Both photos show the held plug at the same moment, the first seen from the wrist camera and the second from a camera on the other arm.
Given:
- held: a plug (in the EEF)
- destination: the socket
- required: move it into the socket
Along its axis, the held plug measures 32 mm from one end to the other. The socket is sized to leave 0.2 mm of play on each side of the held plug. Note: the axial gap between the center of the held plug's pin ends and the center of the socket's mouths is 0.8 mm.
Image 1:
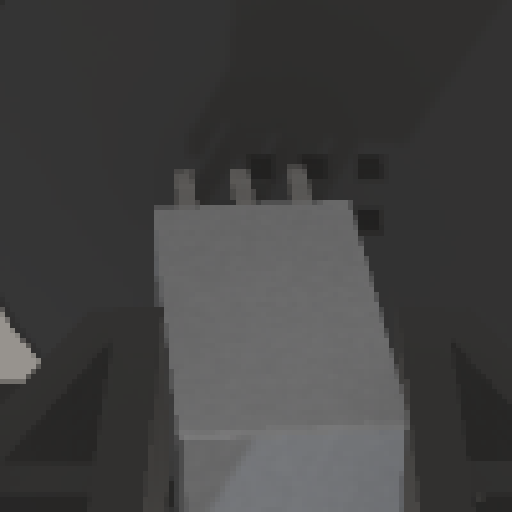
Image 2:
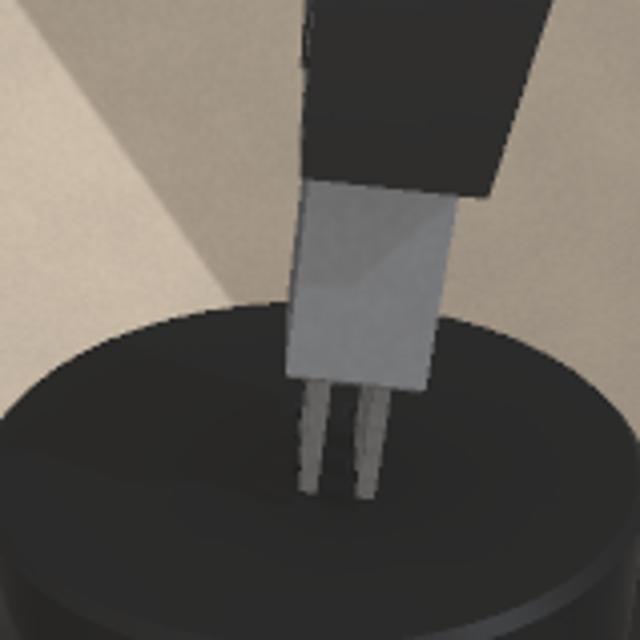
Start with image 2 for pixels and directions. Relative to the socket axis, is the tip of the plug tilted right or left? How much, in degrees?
7° left
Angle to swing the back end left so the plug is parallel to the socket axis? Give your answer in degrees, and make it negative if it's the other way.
7
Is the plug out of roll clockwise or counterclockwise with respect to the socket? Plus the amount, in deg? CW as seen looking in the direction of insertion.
0°
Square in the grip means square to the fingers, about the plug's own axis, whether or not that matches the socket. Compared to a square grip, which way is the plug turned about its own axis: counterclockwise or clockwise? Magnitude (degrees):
0°
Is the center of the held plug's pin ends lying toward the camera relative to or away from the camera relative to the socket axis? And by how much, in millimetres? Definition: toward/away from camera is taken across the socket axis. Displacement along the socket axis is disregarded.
4.7 mm toward
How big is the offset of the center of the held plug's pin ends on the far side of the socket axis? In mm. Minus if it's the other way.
-4.7
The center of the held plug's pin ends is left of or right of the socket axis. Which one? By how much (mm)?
0.2 mm right
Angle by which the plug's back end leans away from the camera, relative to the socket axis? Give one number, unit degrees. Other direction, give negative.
6
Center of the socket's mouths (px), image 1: [314, 194]
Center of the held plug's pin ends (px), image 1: [239, 201]
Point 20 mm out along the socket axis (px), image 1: [319, 324]
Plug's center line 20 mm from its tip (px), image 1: [271, 370]
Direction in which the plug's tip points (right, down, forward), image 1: [-0.10, -0.59, 0.80]
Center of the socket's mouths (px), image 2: [332, 438]
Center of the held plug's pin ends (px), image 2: [335, 465]
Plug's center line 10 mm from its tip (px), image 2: [357, 313]
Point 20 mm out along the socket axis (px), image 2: [335, 136]
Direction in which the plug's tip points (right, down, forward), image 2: [-0.12, 0.84, 0.53]
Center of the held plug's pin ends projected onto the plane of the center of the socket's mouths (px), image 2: [335, 477]
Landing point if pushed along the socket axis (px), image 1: [239, 196]
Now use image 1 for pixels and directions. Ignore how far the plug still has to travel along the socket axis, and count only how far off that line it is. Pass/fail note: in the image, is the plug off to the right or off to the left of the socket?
Off to the left
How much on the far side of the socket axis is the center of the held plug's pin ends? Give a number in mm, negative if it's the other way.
0.1
